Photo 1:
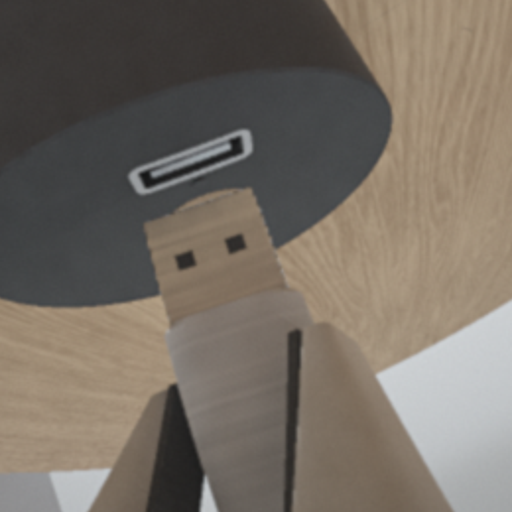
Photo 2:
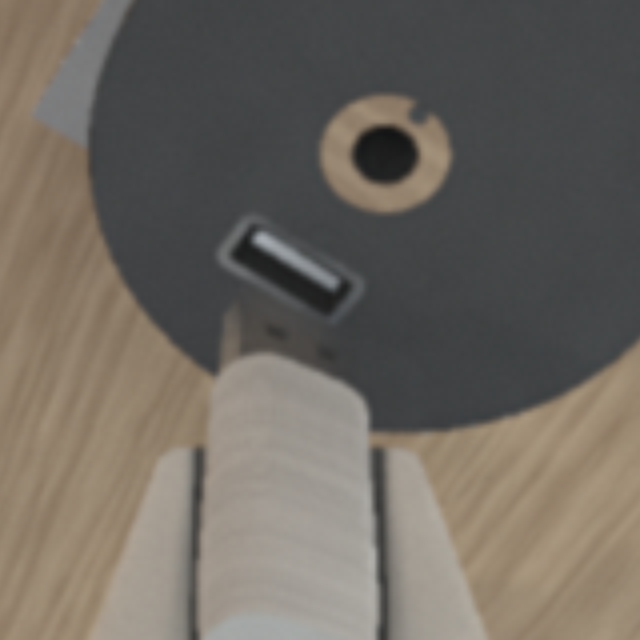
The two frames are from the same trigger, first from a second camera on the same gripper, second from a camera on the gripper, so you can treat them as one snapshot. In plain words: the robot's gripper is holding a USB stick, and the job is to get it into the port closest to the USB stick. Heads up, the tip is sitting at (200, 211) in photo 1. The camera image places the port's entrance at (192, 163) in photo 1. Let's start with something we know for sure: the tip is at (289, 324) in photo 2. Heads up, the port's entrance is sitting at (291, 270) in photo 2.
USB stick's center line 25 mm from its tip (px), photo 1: (274, 434)
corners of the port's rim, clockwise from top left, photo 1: (136, 172), (241, 133), (244, 153), (145, 190)
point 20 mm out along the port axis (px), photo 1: (259, 321)
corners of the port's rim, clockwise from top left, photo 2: (252, 221), (357, 285), (328, 318), (225, 256)
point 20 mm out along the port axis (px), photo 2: (280, 386)
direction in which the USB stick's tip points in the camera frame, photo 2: [0.00, -0.67, 0.74]
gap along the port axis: 6.7 mm
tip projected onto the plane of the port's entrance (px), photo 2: (292, 288)
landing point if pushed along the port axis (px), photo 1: (179, 160)
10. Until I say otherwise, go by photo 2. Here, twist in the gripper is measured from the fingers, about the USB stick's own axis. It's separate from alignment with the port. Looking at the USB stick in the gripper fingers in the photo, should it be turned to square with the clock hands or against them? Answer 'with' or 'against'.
against
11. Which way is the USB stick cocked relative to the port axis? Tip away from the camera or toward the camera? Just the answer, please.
toward
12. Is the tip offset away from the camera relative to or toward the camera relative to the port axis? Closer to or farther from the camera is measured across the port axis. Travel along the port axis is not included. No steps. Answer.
away
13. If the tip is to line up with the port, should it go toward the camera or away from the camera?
toward
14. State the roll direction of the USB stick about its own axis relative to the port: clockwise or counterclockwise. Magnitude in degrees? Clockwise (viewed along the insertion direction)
counterclockwise, 6°
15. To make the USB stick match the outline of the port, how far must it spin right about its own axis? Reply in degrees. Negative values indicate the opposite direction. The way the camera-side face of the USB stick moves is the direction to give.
6
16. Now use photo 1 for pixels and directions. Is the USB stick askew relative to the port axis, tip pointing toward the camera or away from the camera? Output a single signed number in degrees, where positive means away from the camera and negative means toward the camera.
2
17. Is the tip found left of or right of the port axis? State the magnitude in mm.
left, 1.2 mm
